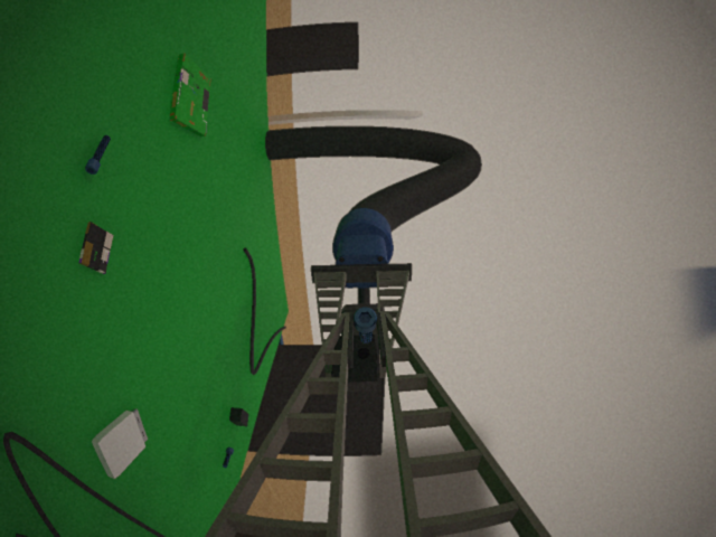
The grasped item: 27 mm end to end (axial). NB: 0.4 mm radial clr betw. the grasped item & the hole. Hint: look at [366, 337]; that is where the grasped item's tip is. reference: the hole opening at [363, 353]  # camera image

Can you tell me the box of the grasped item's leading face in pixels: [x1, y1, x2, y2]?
[359, 332, 372, 343]
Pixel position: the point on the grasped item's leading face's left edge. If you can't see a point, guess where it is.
[359, 338]
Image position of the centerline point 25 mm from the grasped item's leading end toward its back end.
[365, 319]
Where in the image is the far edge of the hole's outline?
[363, 347]
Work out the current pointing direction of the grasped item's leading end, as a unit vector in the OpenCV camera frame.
[0.03, 0.50, 0.87]
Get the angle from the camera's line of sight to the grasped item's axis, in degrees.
17 deg
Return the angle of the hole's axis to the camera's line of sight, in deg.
23 deg
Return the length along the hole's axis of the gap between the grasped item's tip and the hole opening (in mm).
24 mm
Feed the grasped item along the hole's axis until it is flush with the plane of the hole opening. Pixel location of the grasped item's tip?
[366, 356]
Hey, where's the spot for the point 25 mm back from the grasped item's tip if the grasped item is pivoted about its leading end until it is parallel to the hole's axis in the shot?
[365, 311]
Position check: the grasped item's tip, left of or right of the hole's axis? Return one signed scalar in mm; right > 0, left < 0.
2
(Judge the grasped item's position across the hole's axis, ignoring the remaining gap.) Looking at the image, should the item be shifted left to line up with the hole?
Yes
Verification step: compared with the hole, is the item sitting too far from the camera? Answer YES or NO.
NO
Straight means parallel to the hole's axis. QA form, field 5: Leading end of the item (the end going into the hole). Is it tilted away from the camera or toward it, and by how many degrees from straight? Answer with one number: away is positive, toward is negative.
8°
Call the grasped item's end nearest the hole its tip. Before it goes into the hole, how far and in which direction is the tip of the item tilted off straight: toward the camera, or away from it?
8° away from the camera
